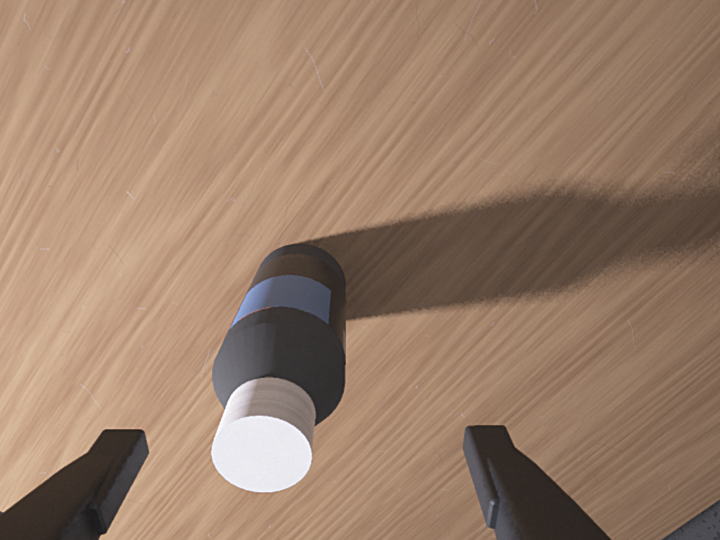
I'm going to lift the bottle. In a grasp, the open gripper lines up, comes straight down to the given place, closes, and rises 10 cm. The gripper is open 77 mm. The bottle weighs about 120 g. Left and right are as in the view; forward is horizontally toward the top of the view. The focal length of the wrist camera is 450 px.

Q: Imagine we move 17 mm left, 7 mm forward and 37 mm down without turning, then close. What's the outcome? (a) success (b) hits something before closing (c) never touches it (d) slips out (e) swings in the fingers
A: c

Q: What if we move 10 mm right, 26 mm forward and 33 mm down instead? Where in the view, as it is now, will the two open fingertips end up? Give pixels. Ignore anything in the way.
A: (214, 287) and (478, 286)
